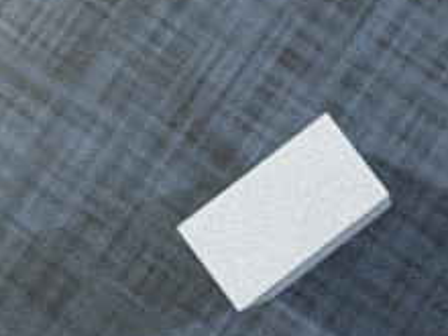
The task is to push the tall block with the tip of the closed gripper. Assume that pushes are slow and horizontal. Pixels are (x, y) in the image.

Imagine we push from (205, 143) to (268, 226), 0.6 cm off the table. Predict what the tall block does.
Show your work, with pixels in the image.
In the image, it goes mostly down.
The center of mass is at (297, 215). Projected to the push's height, it's at (306, 218).
The push's line passes left of the center of mass.
Pushing down, left of the center of mass, turns it counterclockwise.
Answer: It slides, and turns counterclockwise by about 35° (seen from above).
